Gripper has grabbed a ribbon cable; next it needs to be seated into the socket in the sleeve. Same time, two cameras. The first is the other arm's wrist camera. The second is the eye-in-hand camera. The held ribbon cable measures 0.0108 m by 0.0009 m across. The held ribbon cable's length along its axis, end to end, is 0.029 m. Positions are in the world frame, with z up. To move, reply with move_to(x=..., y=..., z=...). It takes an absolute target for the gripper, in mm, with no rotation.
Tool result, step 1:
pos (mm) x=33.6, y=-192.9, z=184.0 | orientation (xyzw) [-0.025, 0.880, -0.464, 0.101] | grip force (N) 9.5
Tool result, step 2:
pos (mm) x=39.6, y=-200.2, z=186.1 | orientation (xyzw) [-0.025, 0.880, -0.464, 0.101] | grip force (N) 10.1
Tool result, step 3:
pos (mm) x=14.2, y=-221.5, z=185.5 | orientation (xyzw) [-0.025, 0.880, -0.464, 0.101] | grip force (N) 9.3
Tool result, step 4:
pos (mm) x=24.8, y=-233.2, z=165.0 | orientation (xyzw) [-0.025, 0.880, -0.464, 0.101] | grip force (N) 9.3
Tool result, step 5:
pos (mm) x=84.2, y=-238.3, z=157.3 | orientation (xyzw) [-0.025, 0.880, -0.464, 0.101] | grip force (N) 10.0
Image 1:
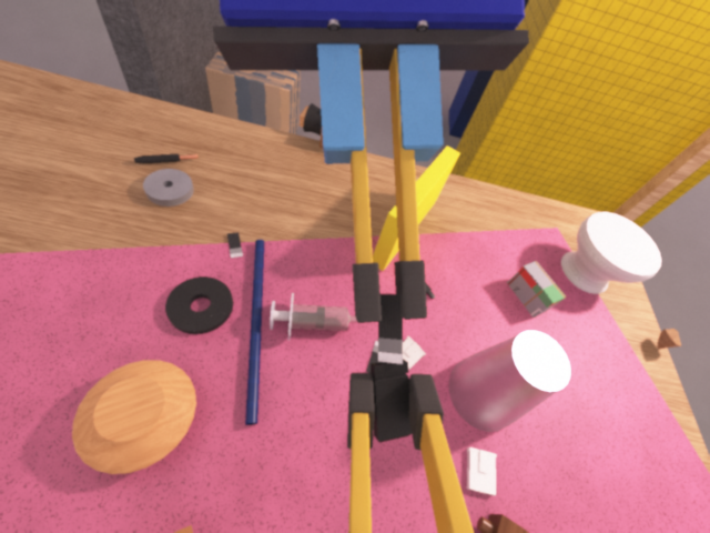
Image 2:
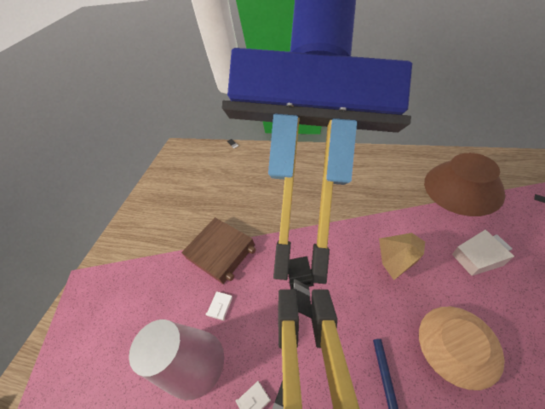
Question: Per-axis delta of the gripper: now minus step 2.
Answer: x=44.6, y=-38.1, z=-28.8
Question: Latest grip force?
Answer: 10.0 N
